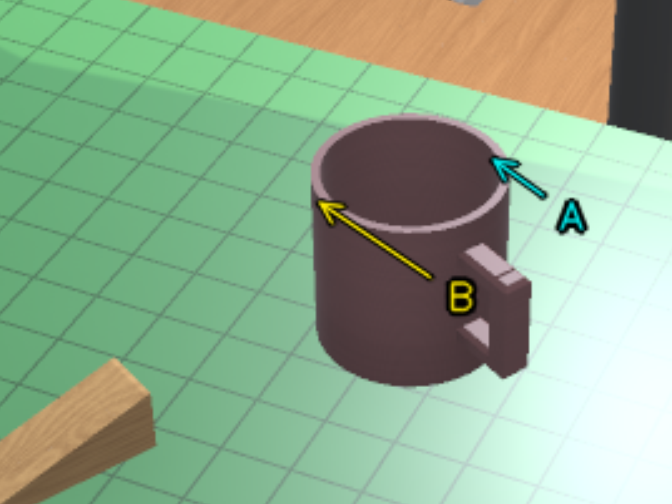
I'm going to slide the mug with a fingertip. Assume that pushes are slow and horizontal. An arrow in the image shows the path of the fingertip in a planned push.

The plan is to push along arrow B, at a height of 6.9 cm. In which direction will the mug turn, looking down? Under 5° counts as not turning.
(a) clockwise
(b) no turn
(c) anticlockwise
a
